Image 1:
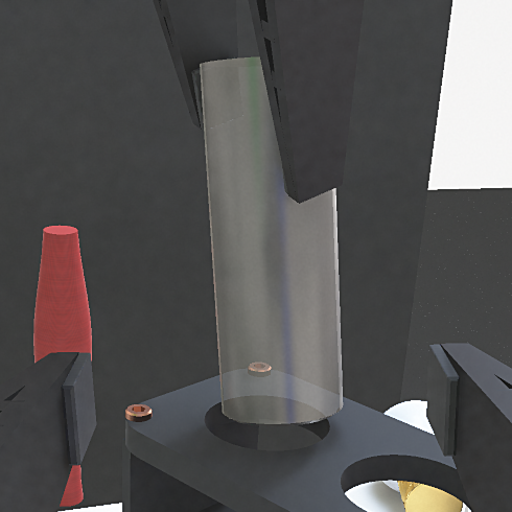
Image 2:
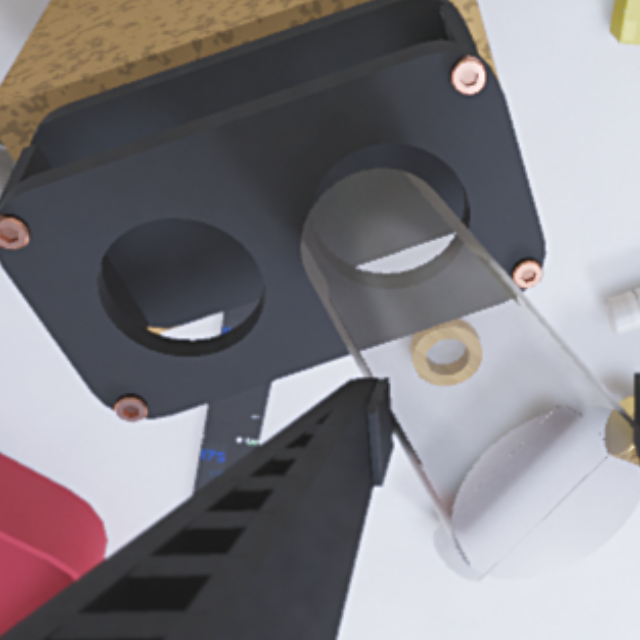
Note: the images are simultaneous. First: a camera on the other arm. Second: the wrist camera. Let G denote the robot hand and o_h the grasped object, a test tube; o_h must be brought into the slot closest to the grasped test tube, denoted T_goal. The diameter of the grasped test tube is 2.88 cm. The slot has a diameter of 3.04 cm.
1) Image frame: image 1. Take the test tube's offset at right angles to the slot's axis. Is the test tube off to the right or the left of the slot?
It's off to the right.

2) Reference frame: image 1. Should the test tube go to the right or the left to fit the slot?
It should go to the left.

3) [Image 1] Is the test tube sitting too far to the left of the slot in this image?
No

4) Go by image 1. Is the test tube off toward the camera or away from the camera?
toward the camera

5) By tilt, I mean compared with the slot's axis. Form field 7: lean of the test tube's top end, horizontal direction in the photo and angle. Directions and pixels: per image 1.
Left, 7°

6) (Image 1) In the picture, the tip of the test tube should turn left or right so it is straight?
left

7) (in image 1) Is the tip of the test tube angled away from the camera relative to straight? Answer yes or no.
no
